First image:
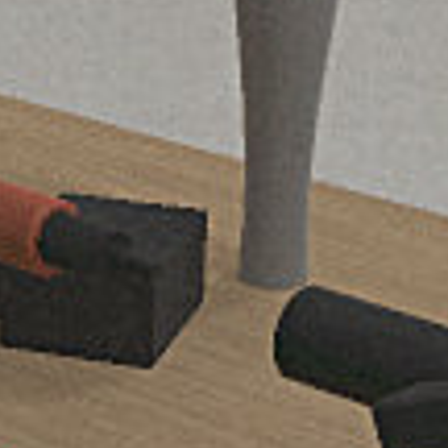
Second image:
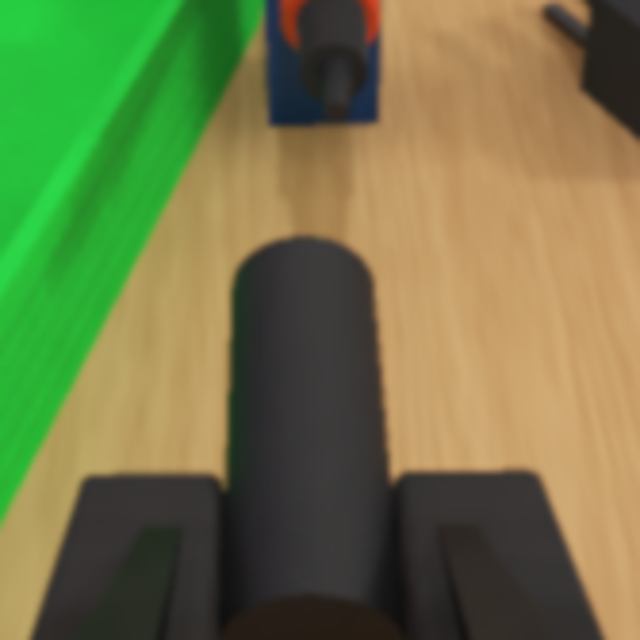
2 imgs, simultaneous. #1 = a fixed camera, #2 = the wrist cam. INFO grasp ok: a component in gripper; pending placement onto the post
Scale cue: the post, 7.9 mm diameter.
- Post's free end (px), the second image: (336, 112)
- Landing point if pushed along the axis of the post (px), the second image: (298, 113)
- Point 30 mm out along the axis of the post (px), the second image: (349, 315)
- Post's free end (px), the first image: (156, 271)
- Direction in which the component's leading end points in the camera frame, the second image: [0.05, -0.63, 0.77]
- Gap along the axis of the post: 27 mm
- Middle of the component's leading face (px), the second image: (302, 289)
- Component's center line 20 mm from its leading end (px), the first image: (437, 376)
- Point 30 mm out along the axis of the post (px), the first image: (341, 331)
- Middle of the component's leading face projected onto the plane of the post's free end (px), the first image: (138, 278)
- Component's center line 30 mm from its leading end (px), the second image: (310, 579)
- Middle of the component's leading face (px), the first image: (301, 331)
